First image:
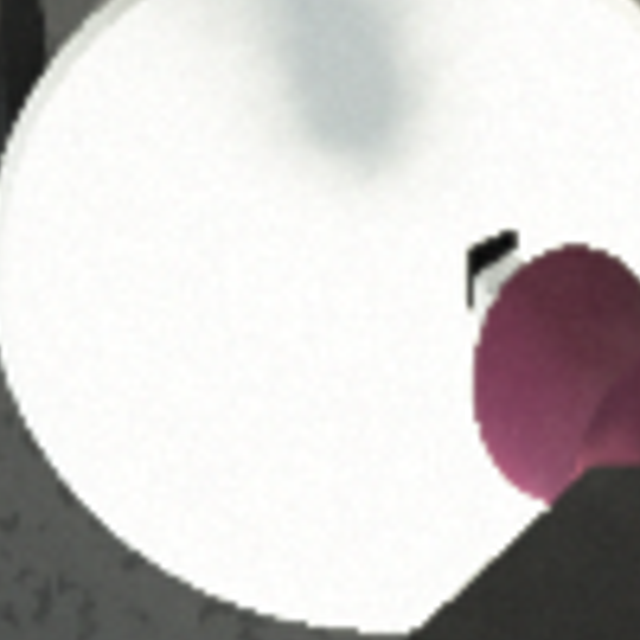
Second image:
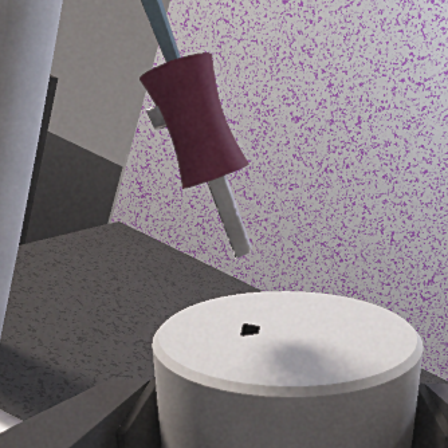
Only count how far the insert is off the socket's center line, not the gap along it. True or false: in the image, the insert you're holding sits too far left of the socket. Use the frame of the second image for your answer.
True
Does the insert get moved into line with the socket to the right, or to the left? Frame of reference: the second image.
right
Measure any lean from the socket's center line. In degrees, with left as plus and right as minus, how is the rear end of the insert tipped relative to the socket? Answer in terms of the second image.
+19°
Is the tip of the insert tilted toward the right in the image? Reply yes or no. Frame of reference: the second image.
yes
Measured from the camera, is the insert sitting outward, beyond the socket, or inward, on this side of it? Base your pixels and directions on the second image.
Inward
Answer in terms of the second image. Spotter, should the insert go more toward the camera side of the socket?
No
